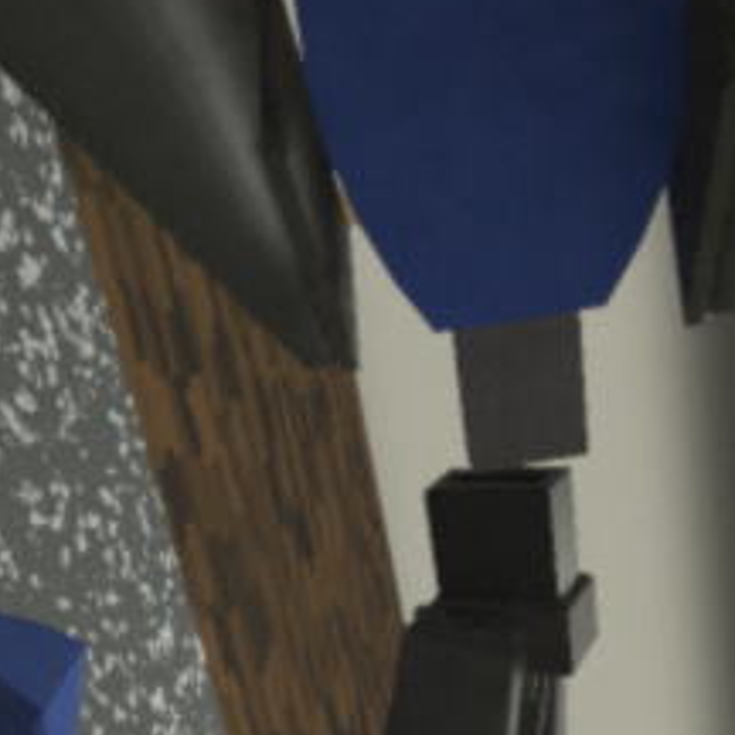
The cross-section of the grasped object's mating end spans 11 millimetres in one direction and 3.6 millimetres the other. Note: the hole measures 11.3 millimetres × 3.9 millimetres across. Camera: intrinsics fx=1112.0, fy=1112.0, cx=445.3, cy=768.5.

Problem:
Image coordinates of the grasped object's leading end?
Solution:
(527, 459)
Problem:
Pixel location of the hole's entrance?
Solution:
(496, 476)
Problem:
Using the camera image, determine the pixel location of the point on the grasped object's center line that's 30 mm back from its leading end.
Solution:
(493, 87)
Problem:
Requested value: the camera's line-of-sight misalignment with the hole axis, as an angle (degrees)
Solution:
74°
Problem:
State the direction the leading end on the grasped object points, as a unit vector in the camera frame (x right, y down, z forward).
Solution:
[0.13, 0.84, 0.52]
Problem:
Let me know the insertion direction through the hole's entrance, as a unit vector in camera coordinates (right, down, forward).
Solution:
[0.13, 0.85, 0.50]
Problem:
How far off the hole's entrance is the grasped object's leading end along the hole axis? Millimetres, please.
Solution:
9.4 mm
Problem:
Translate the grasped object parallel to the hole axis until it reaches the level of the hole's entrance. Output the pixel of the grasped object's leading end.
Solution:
(536, 554)
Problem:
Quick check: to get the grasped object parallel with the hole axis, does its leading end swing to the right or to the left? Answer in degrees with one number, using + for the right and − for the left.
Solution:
0
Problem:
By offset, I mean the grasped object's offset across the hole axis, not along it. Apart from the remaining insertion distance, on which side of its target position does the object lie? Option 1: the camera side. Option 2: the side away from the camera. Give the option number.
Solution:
1
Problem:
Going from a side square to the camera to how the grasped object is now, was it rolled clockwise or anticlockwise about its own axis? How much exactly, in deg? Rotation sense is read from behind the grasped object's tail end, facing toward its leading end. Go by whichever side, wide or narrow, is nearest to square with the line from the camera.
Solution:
Anticlockwise, 8°
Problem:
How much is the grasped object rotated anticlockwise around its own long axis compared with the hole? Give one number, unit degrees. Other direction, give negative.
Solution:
28
